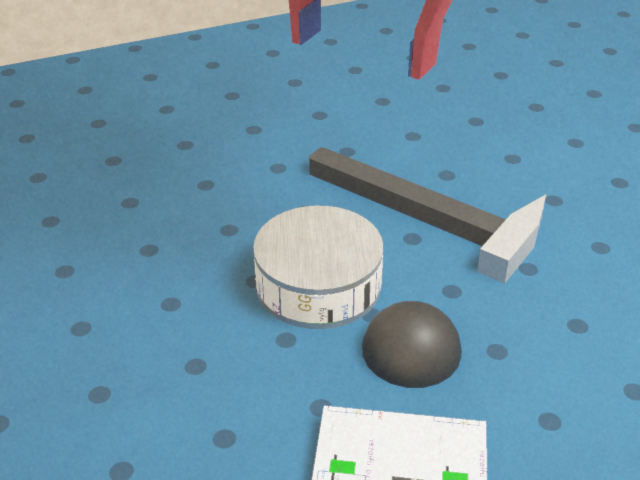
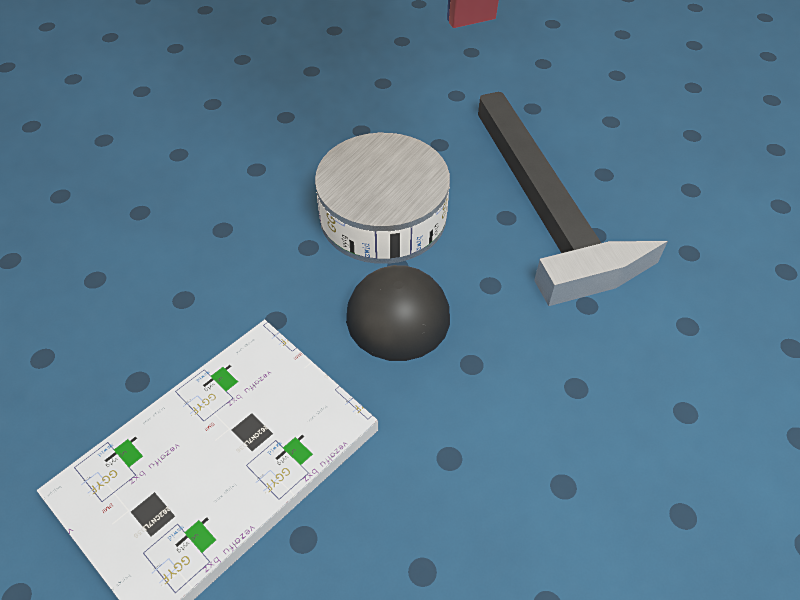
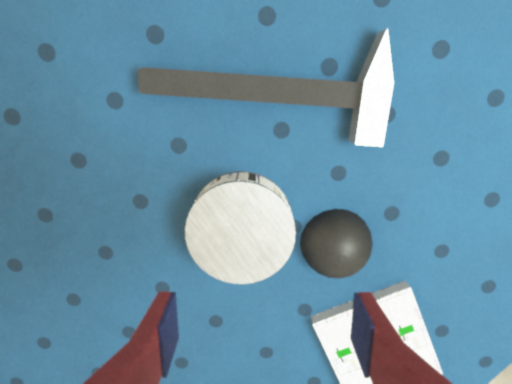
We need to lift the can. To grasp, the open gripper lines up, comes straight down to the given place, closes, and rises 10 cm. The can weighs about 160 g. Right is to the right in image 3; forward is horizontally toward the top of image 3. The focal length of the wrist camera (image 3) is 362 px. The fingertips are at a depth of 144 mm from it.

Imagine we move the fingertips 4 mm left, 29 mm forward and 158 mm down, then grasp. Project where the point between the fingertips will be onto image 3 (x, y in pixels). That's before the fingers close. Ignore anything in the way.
(255, 161)

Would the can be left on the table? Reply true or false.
true
